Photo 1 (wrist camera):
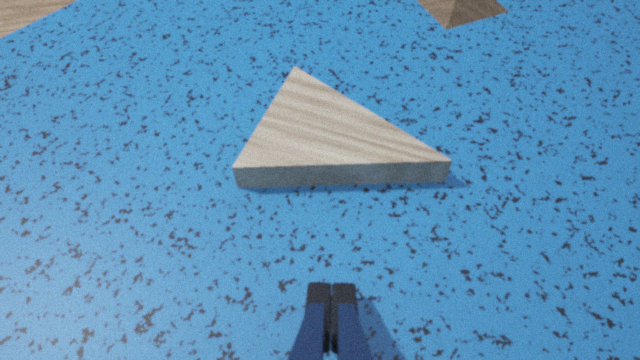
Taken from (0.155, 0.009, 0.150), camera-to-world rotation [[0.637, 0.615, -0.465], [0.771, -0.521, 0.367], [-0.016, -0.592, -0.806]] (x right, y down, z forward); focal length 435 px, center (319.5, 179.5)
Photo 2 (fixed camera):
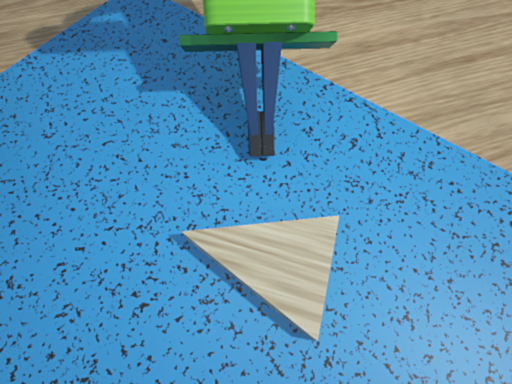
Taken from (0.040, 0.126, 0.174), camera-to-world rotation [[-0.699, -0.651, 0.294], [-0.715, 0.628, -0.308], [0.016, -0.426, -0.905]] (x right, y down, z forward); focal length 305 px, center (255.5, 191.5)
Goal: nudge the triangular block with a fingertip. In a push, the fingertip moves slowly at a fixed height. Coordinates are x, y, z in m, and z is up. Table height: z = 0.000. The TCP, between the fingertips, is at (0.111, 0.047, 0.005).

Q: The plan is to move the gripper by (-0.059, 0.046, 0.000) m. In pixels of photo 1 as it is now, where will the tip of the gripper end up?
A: (324, 132)

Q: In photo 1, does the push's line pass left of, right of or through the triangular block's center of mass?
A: Through it

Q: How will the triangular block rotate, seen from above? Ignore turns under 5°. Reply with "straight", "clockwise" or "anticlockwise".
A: straight
